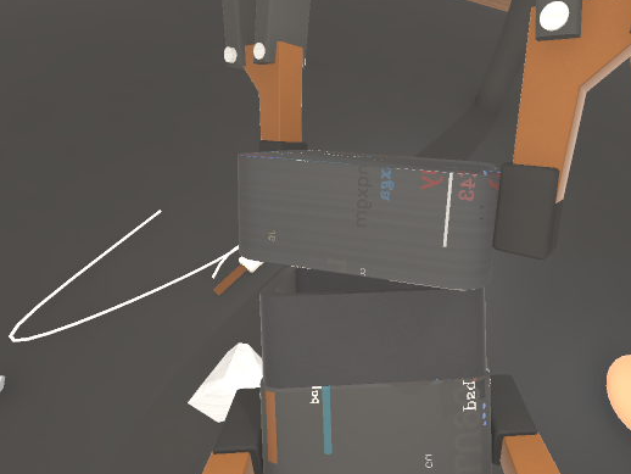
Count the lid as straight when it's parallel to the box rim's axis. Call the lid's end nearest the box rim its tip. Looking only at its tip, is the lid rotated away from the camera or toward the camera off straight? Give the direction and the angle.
Away from the camera, 9°
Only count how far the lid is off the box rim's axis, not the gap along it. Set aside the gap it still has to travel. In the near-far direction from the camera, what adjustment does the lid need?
Move it farther from the camera.
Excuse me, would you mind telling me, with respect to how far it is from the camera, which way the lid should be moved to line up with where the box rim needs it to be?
Farther from the camera
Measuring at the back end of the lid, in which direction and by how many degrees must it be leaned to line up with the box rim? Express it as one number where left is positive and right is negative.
+5°
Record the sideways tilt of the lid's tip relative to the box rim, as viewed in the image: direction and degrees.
Left, 5°
